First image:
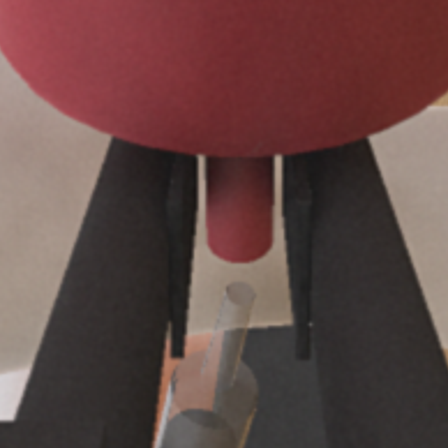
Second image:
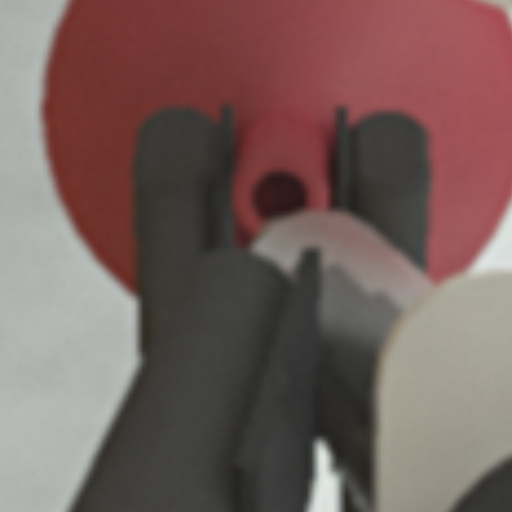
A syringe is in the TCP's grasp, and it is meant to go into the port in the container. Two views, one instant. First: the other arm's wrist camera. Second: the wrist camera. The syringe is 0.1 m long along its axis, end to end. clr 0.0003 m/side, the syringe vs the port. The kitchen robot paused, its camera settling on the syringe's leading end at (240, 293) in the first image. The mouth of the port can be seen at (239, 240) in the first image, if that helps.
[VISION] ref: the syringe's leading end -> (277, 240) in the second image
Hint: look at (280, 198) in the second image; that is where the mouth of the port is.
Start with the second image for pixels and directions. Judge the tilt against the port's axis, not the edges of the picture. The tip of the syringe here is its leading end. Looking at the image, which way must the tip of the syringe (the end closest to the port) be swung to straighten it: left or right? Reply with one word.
right
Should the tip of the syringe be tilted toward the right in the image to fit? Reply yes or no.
yes
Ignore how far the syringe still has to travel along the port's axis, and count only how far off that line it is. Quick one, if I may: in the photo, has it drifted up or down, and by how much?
Down, 2.3 mm
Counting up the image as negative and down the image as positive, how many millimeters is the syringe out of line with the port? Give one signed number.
+2.3 mm
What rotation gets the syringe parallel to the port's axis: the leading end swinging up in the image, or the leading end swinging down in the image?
up
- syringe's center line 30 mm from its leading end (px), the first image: (207, 412)
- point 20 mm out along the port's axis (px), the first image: (240, 337)
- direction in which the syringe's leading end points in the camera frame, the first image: [0.16, -0.79, -0.59]
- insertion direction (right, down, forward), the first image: [-0.02, -0.84, -0.54]
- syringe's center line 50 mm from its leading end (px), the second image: (382, 364)
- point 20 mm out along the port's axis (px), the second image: (276, 249)
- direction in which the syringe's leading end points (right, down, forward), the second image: [-0.21, -0.13, 0.97]
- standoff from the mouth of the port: 8.0 mm
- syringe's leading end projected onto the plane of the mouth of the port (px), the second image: (279, 220)
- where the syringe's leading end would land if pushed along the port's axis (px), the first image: (240, 252)
